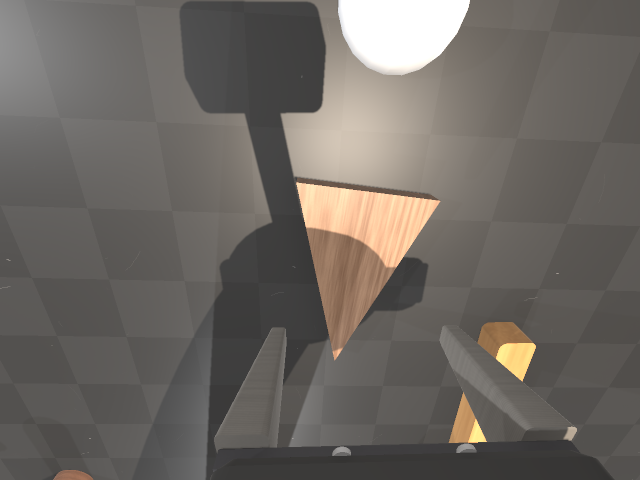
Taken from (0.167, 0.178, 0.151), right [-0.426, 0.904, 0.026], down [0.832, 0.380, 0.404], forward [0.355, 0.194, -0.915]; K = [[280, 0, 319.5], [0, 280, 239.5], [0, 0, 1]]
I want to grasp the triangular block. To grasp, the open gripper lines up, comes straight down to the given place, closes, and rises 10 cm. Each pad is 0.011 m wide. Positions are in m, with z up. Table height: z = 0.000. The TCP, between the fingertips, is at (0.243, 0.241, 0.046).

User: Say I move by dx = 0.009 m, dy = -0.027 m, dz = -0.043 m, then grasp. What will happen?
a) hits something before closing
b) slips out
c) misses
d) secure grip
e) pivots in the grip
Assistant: a
